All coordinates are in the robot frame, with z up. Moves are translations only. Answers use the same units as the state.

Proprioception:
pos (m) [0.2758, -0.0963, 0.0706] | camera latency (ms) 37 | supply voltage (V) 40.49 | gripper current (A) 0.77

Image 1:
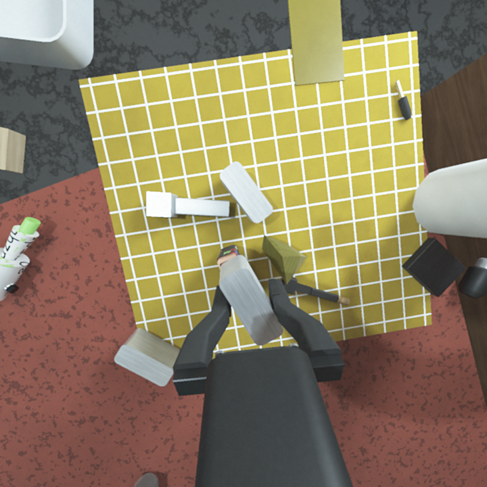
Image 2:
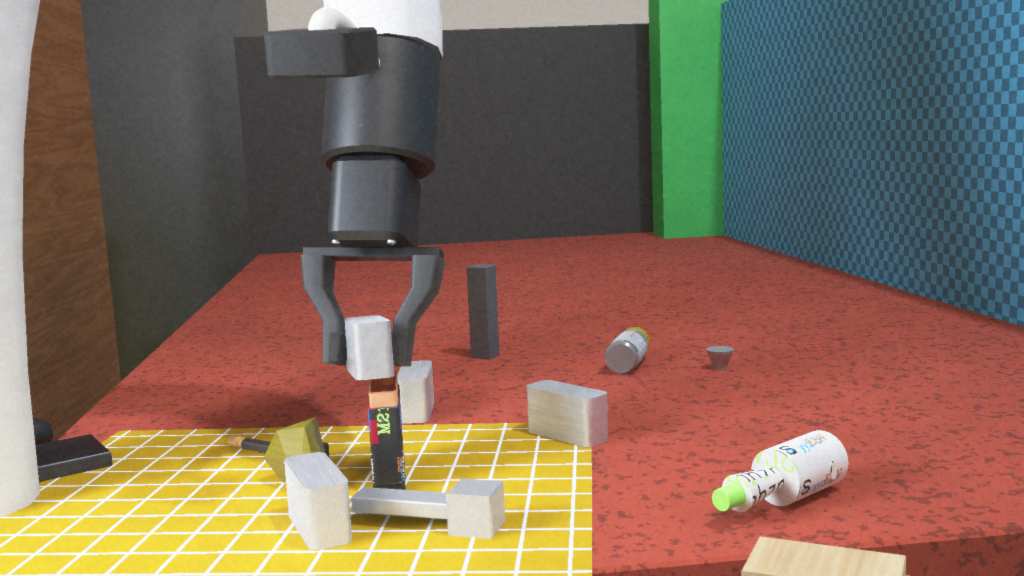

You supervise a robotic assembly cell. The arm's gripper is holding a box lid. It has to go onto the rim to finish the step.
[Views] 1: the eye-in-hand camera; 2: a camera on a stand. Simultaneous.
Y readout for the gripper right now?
-0.0963 m
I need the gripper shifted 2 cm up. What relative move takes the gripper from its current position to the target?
[0.0000, 0.0000, 0.0200]
